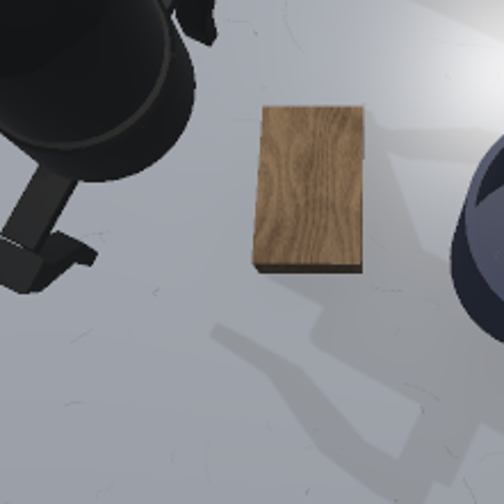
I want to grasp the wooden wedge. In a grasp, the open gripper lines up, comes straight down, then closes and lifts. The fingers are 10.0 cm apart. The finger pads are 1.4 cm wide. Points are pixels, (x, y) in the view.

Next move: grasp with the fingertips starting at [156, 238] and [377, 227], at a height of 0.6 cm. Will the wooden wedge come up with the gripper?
Yes
